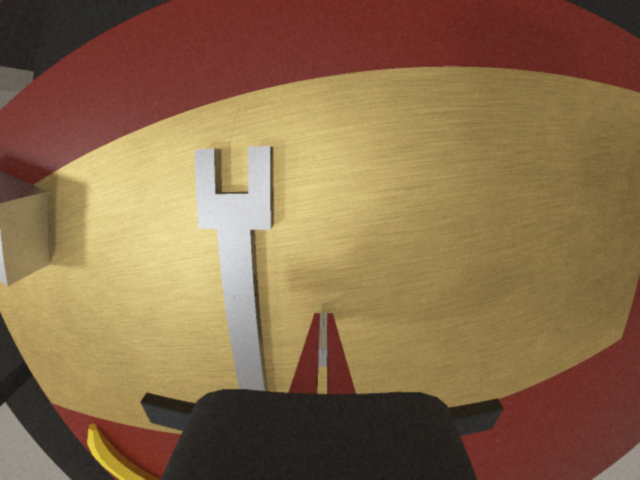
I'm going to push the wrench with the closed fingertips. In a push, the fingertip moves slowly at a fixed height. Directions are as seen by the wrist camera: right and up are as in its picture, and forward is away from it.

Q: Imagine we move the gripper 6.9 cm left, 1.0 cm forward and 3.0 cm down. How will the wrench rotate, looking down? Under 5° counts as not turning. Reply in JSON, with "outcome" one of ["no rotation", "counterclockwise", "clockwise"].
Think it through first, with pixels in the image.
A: The push goes from (323, 319) to (203, 358).
In the image, it goes mostly left.
The center of mass is at (244, 318).
The push's line passes below the center of mass.
Pushing left, below the center of mass, turns it clockwise.
Answer: {"outcome": "clockwise"}
